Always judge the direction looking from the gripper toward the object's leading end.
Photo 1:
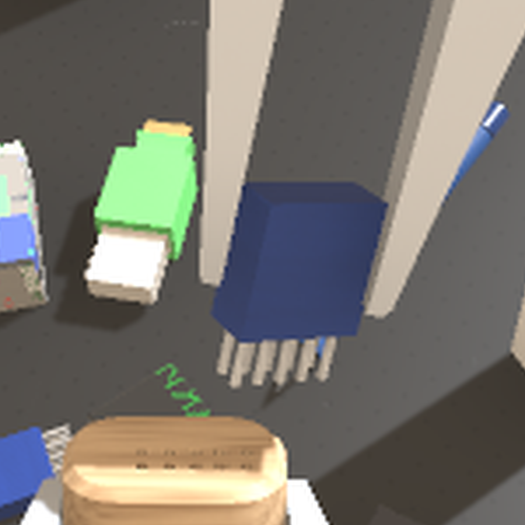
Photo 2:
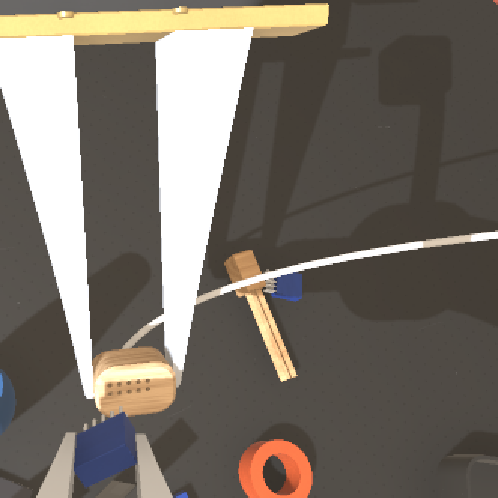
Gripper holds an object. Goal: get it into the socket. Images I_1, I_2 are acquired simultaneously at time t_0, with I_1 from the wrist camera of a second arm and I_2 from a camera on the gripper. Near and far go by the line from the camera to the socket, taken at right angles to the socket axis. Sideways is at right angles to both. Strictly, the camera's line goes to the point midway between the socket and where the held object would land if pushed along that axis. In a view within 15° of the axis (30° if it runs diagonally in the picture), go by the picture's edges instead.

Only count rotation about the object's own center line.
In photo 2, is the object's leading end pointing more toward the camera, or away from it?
away

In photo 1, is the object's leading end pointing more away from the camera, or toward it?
away

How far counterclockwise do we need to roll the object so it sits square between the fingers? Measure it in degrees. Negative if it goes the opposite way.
-30.8
